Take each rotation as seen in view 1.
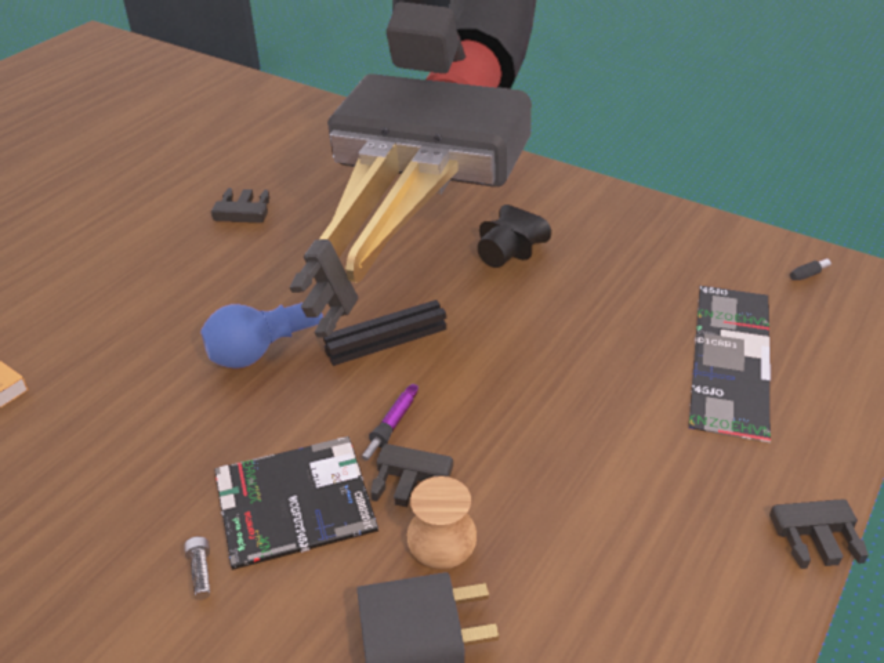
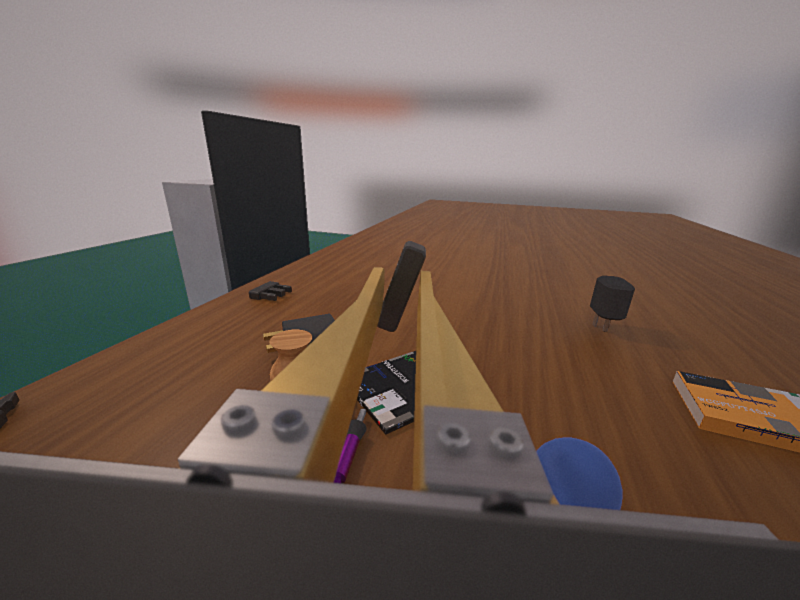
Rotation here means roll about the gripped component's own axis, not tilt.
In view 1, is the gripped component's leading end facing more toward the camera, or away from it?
Toward

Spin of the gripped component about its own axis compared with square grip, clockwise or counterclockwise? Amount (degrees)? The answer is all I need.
Counterclockwise, 17°

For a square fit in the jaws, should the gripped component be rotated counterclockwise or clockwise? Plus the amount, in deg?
Clockwise, 17°
